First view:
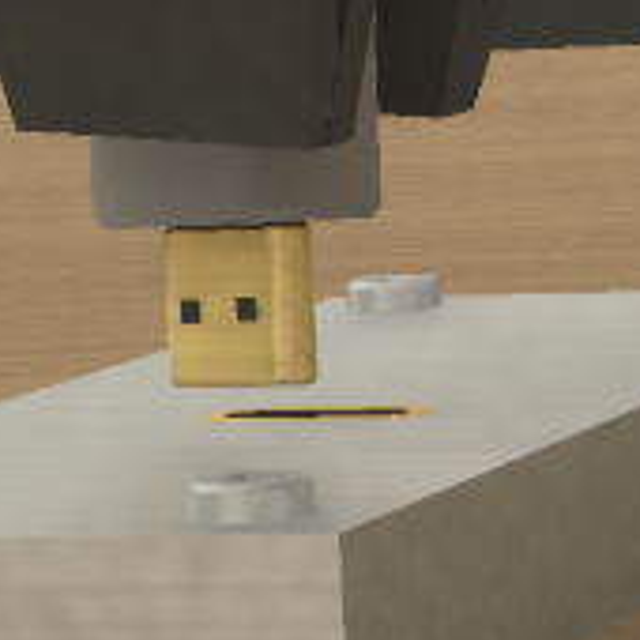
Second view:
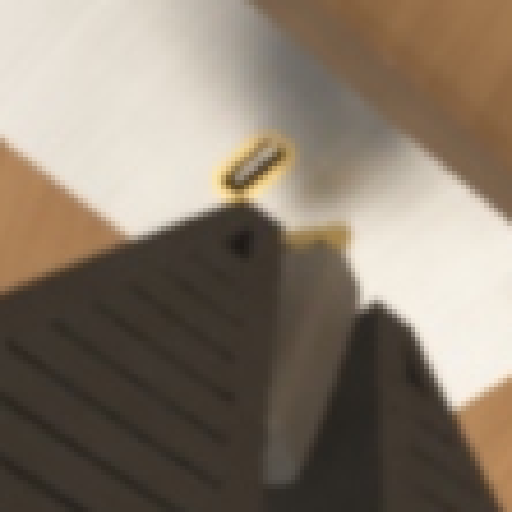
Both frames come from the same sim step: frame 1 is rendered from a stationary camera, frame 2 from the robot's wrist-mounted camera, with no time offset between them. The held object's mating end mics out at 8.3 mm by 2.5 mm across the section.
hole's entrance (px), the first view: (318, 414)
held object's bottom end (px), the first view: (243, 386)
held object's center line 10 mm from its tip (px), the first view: (234, 154)
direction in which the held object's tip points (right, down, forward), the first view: [0.04, 1.00, -0.03]
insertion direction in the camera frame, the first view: [0.05, 1.00, 0.05]
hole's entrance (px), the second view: (253, 167)
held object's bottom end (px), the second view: (316, 235)
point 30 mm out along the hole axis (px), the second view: (178, 382)
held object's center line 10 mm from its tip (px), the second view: (290, 297)
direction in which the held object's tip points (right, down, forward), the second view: [0.13, -0.61, 0.79]
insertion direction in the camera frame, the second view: [0.06, -0.64, 0.76]
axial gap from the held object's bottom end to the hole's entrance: 2.3 mm
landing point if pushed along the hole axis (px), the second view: (320, 220)
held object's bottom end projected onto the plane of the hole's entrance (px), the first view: (246, 440)
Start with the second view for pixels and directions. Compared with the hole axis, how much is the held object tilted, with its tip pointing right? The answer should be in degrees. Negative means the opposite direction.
4
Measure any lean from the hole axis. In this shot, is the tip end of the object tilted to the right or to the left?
It's tilted to the right.
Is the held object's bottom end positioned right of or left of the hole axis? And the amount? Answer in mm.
8.2 mm right
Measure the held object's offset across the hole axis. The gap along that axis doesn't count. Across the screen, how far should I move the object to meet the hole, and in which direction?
8.2 mm to the left
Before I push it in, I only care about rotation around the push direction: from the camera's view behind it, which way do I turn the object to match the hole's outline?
Counterclockwise
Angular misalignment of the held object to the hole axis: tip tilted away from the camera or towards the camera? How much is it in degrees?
1° away
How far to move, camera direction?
4.1 mm toward the camera.
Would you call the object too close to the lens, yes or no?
No
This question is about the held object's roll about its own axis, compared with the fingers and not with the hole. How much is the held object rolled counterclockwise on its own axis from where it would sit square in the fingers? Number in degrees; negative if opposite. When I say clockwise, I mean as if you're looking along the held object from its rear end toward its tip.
-28
